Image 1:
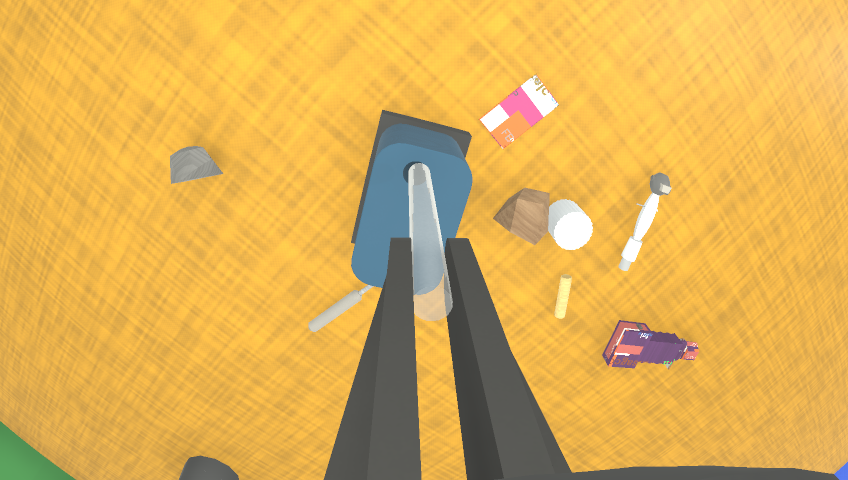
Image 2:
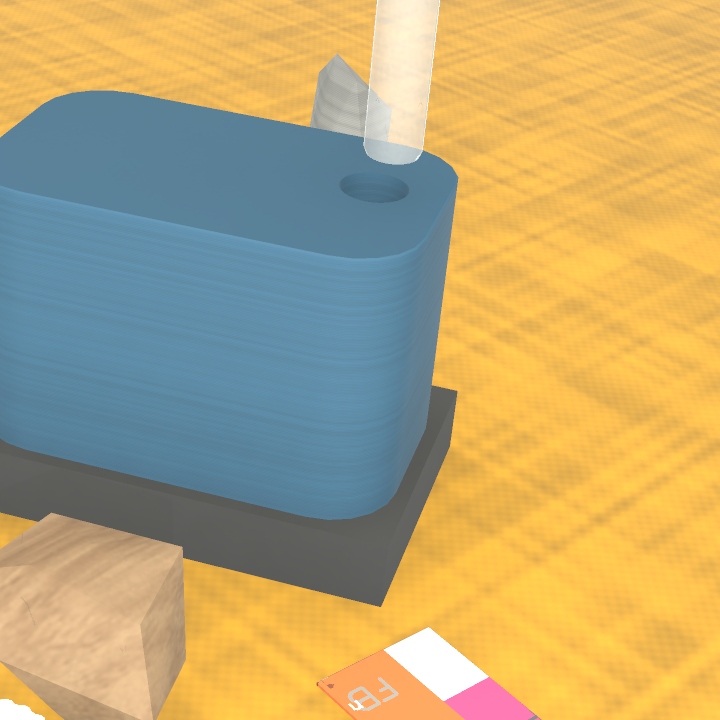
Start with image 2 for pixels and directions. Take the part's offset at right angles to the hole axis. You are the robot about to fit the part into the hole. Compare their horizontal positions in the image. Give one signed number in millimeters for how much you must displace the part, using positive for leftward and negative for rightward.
+2.2 mm
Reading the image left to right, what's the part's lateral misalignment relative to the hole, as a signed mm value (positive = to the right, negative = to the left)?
+2.2 mm
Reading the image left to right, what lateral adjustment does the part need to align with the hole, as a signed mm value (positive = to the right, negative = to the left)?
-2.2 mm
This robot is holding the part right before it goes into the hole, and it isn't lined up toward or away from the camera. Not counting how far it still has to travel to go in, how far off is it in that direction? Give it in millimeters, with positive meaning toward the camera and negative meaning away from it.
+1.2 mm
